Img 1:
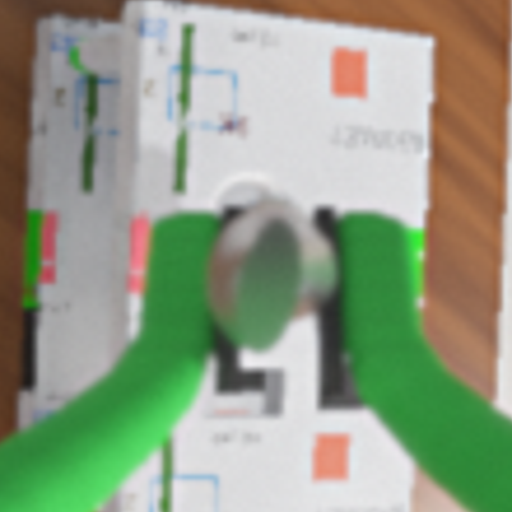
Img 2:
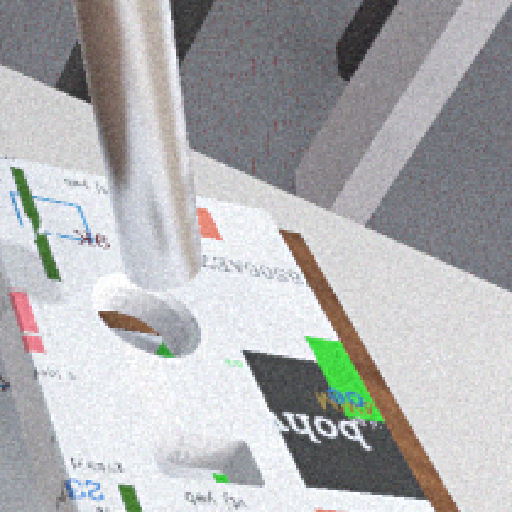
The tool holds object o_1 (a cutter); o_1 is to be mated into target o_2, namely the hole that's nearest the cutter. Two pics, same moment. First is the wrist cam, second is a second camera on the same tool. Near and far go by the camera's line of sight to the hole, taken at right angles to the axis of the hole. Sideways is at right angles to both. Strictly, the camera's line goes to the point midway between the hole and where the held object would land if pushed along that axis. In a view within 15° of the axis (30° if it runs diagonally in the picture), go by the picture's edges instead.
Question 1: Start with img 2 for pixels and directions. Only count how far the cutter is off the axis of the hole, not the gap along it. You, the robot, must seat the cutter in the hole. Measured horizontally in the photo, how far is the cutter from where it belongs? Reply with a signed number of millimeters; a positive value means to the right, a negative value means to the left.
-1.2 mm

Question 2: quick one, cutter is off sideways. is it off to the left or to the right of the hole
to the left

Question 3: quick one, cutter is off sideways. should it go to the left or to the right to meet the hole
to the right

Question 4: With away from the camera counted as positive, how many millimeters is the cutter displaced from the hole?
-1.1 mm

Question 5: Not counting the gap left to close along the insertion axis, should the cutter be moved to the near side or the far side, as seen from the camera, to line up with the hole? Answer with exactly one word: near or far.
far

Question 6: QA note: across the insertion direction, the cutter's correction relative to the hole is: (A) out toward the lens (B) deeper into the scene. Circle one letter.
B

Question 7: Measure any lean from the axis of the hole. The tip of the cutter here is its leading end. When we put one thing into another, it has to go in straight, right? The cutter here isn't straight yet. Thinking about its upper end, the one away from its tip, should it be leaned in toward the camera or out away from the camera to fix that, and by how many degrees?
Out away from the camera, 23 degrees.

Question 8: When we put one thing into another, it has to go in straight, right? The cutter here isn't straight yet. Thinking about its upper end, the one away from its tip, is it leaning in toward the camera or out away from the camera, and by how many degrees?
In toward the camera, 23 degrees.

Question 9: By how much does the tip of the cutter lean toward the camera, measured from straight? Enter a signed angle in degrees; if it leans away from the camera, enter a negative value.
-23°

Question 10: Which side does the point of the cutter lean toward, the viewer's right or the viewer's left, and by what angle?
The viewer's right, 25°

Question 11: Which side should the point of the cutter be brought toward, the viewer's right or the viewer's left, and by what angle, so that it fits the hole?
The viewer's left, 25°
